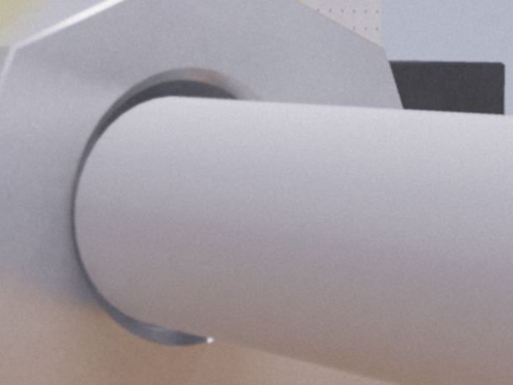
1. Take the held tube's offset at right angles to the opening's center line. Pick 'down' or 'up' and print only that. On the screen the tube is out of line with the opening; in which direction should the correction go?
up

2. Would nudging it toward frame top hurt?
No

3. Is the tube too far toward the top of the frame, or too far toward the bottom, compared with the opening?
Too far toward the bottom

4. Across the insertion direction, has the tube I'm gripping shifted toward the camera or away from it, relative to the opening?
It has shifted toward the camera.

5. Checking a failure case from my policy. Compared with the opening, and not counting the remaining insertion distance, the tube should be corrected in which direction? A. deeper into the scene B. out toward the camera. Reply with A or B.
A
